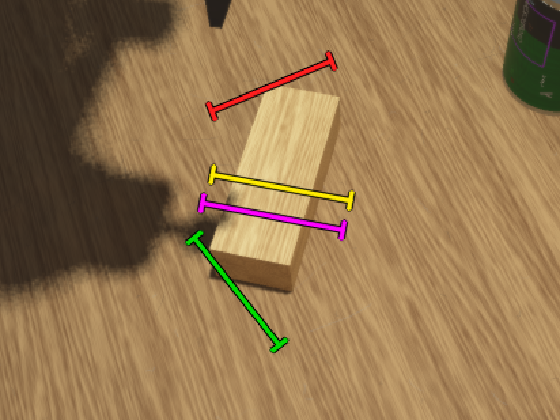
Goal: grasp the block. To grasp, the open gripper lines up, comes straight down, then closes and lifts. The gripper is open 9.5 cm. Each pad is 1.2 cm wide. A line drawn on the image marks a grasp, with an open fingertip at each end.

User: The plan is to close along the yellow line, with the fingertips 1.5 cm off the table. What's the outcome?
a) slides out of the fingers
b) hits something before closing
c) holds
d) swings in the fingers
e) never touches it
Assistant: c
